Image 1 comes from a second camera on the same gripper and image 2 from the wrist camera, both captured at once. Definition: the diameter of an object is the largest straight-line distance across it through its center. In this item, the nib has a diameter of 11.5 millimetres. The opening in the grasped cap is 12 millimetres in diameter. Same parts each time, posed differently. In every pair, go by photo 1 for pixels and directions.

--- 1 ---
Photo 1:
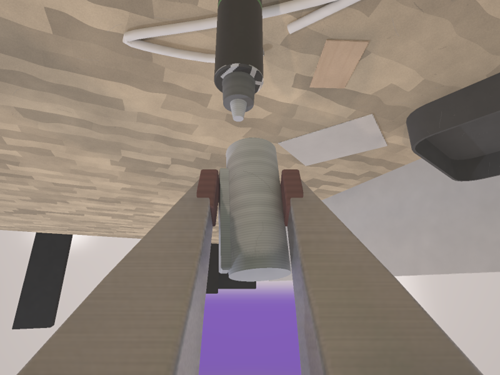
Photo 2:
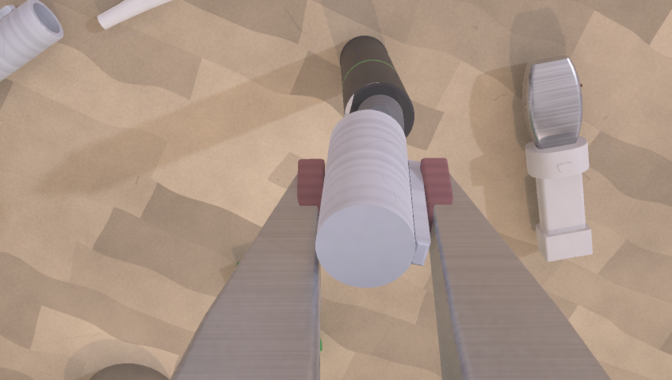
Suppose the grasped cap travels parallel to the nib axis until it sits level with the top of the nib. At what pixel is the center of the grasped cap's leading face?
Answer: [251, 120]

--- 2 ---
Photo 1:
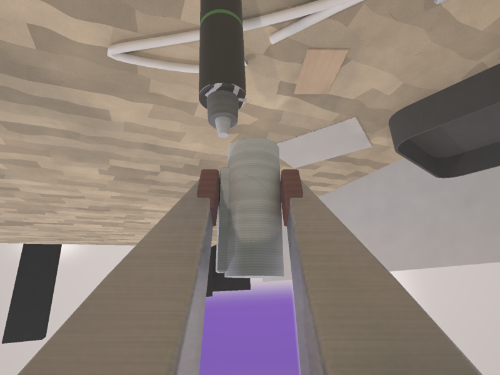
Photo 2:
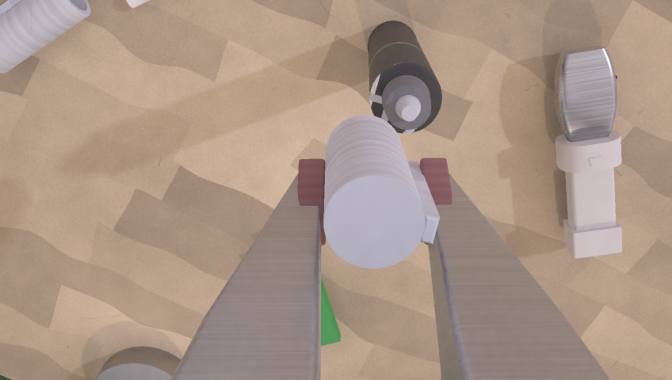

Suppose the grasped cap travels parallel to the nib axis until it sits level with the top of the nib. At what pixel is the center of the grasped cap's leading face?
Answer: [252, 124]

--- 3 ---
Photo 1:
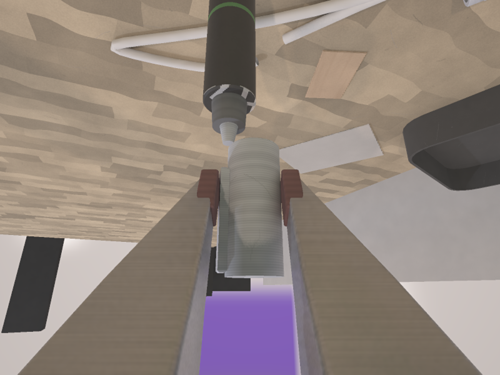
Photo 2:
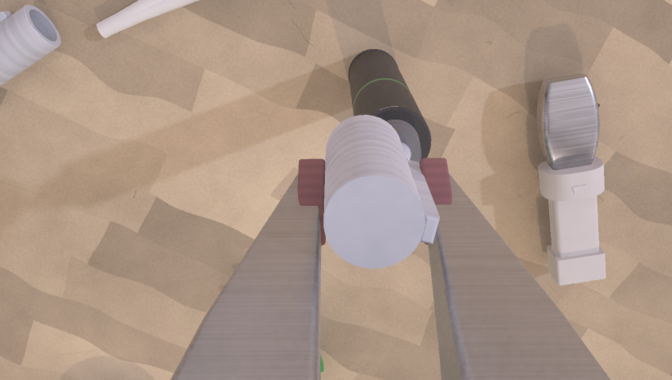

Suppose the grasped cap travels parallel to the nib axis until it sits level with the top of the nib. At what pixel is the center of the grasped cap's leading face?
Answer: [253, 147]
